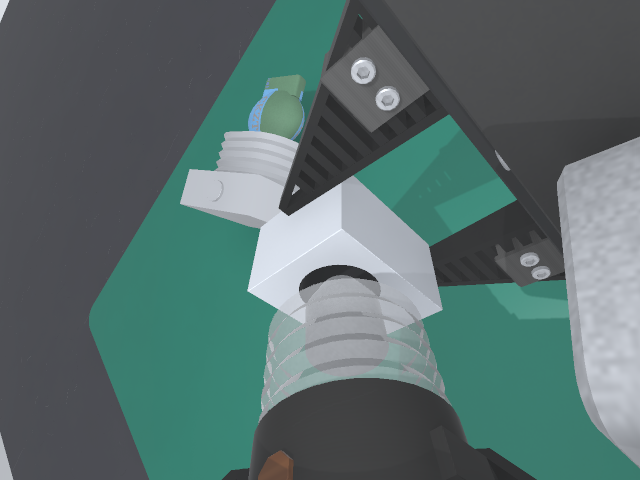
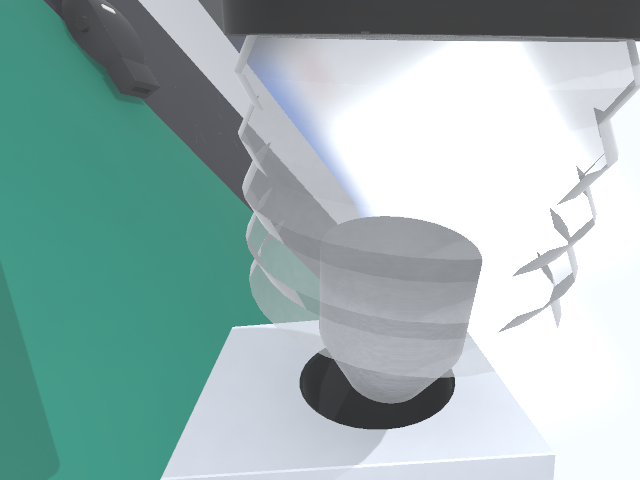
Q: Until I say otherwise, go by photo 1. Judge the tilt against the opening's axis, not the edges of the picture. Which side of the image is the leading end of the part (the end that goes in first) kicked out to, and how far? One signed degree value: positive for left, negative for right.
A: 4°
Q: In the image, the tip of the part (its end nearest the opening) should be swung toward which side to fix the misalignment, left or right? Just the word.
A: right
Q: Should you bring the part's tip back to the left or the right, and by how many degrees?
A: The right, 4°
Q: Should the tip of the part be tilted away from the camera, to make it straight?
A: No
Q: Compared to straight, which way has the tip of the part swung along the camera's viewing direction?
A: Away from the camera
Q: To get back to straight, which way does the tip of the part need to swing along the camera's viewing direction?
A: Toward the camera
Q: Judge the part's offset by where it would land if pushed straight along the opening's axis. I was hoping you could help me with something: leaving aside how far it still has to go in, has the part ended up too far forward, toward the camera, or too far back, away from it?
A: forward
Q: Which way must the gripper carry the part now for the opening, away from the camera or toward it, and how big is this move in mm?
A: Away from the camera, 2 mm.
